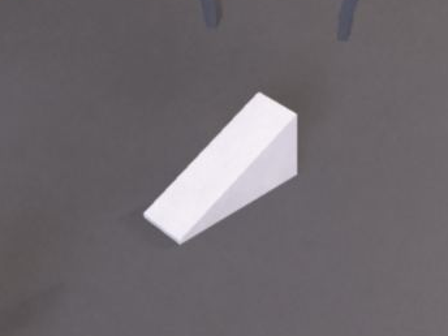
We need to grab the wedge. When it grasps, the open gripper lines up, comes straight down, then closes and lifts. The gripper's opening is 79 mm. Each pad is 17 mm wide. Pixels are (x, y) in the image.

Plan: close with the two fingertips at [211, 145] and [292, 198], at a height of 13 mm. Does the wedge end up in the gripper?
Yes
